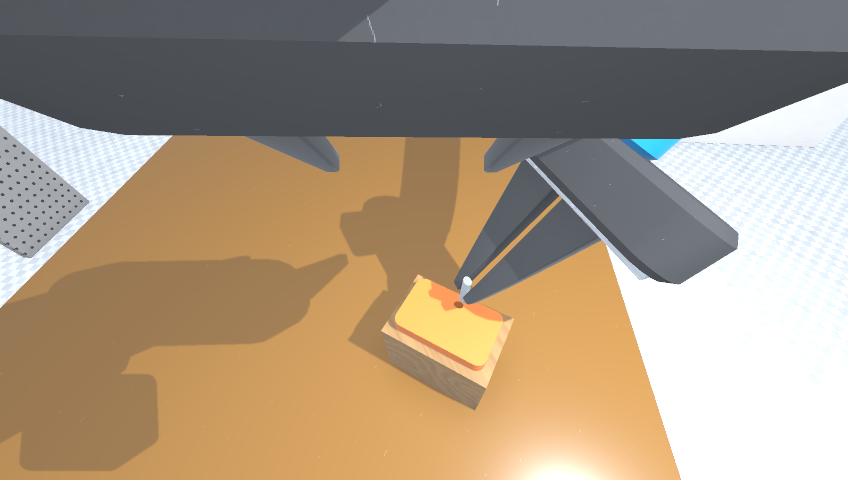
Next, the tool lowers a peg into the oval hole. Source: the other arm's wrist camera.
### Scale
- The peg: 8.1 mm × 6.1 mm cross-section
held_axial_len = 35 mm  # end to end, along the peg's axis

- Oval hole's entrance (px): (458, 304)
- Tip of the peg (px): (463, 298)
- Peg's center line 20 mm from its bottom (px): (465, 289)
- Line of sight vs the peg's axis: 23°
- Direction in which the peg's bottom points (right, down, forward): [0.00, 0.54, 0.84]
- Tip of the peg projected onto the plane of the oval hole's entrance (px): (462, 306)

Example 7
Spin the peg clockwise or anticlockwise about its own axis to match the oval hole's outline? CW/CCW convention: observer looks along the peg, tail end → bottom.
Anticlockwise

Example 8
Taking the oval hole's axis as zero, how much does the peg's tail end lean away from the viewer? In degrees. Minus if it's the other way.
-5

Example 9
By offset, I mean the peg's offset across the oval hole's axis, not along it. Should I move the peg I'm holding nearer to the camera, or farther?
I should move it farther.

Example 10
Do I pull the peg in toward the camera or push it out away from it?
Push it out away from the camera, 1.6 mm.
